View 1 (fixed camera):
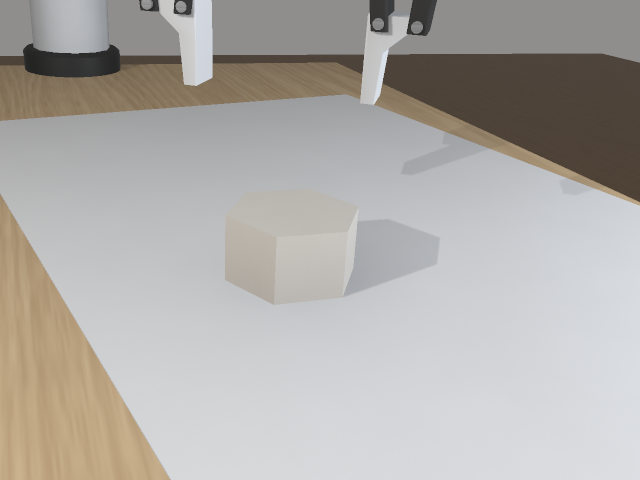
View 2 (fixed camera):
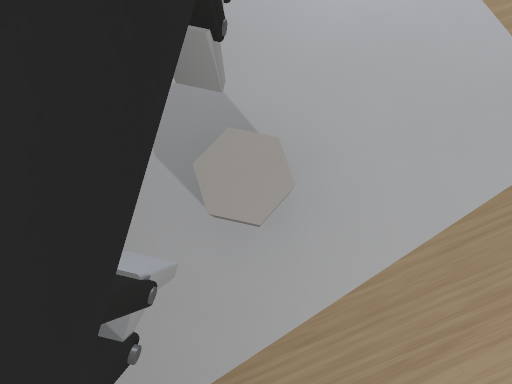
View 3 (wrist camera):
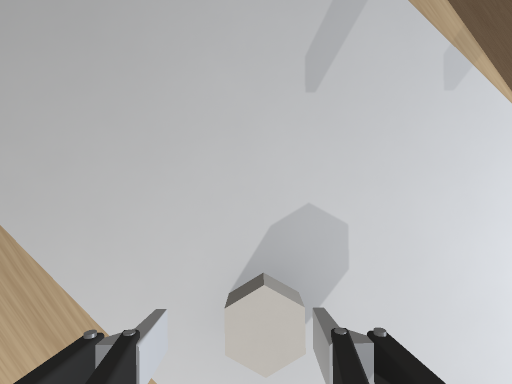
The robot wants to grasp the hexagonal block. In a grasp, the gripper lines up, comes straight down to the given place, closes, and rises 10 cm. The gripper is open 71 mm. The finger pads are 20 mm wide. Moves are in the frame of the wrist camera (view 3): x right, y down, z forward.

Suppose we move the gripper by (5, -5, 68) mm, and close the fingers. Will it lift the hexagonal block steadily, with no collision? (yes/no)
no
